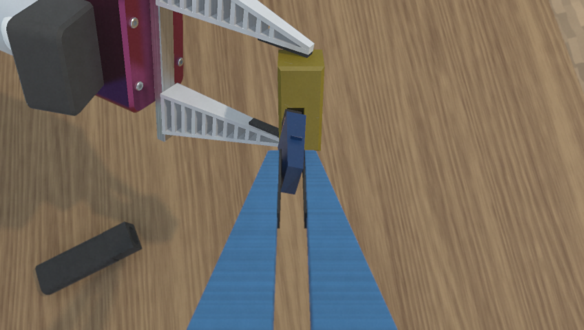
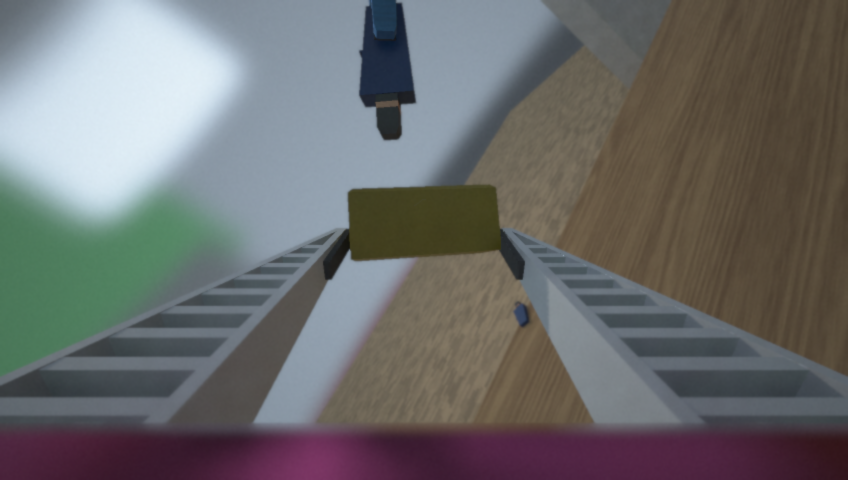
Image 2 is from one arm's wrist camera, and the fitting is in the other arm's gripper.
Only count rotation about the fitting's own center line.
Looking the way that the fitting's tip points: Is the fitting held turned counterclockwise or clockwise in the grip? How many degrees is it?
clockwise, 13 degrees

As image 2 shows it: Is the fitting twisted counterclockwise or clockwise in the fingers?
counterclockwise

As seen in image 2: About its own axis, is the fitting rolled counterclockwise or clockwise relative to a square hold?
counterclockwise
